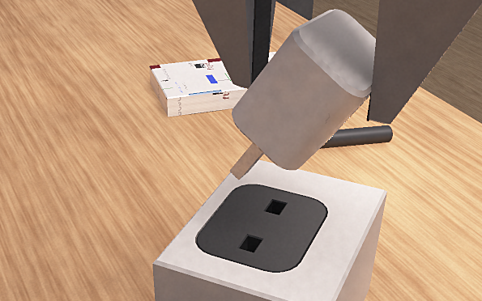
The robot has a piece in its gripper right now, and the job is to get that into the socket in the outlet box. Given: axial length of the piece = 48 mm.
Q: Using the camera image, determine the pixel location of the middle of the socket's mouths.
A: [263, 224]
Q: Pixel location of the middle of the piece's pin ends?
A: [253, 159]
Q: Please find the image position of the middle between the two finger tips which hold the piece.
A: [314, 99]
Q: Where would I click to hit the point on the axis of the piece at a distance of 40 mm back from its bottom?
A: [331, 68]
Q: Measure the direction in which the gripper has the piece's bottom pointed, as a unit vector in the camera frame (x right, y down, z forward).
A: [-0.52, 0.57, 0.63]
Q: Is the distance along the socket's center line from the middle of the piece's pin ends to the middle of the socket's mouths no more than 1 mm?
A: No
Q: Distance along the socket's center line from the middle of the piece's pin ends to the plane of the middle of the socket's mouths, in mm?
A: 20.4 mm
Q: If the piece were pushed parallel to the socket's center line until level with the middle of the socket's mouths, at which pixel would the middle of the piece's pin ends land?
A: [251, 212]
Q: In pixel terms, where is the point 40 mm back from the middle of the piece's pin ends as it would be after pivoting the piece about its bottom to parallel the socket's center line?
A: [258, 36]
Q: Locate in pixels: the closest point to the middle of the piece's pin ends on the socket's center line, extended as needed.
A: [266, 171]
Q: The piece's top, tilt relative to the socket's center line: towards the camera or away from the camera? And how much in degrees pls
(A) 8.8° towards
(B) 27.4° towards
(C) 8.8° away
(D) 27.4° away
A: A
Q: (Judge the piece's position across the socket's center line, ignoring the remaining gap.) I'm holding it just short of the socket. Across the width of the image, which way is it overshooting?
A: To the left.
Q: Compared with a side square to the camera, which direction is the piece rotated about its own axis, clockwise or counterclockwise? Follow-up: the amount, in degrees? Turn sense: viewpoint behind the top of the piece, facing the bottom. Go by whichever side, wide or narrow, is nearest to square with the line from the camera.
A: Clockwise, 5.6°
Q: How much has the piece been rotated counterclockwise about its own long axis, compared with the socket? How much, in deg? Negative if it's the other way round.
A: -5.3
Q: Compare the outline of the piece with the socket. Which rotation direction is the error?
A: Clockwise
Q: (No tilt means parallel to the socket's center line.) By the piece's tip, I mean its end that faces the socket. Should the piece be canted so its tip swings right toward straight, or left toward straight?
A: Right
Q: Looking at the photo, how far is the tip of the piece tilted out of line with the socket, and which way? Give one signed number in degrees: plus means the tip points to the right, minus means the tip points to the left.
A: -31.2°
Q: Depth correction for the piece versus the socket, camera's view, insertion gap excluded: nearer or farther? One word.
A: nearer
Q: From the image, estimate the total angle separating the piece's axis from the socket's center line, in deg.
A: 32.3°
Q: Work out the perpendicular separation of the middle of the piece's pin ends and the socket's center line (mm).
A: 7.9 mm
